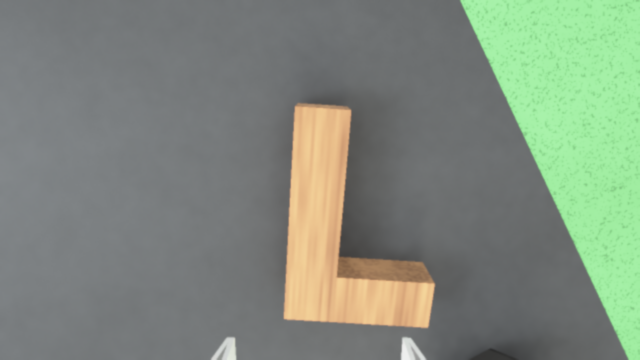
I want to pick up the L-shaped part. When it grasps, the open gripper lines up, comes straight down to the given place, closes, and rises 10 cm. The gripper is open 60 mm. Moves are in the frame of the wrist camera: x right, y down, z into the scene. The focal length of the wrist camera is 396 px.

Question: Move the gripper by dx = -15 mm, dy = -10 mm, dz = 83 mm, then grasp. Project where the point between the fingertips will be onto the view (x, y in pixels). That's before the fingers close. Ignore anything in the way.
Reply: (292, 271)

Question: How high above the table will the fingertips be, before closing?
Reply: 10 mm

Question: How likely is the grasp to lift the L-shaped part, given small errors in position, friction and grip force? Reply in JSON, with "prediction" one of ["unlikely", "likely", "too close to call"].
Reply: {"prediction": "unlikely"}
